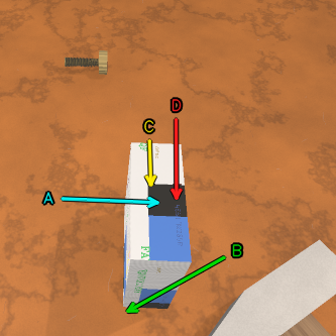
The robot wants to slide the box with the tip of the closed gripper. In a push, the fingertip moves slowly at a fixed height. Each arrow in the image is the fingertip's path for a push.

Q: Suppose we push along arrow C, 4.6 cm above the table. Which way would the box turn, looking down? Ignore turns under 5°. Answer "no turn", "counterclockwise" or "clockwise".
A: no turn
